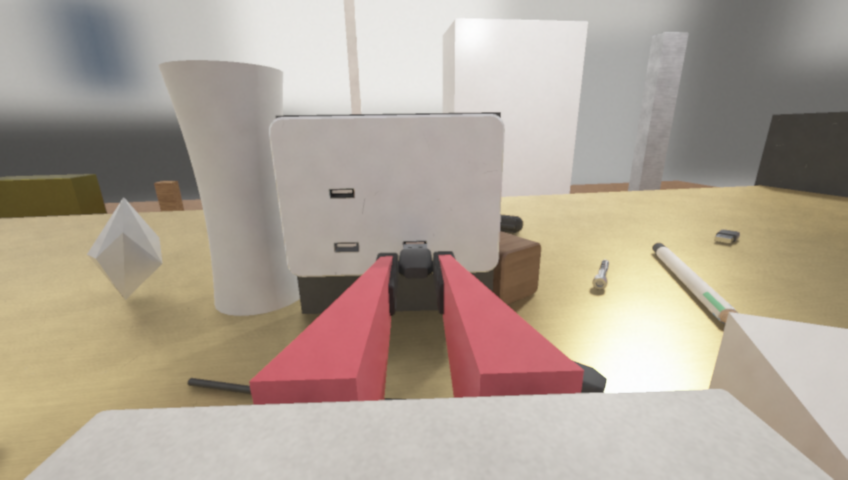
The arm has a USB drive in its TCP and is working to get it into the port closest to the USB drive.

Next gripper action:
It's lined up and straight, so push it straight in.

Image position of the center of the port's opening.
[415, 245]

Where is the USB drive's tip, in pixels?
[415, 248]

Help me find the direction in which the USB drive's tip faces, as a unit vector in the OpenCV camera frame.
[-0.03, -0.30, 0.95]

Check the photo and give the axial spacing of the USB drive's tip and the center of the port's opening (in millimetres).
4.0 mm

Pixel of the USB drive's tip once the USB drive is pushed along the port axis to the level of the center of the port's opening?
[415, 245]
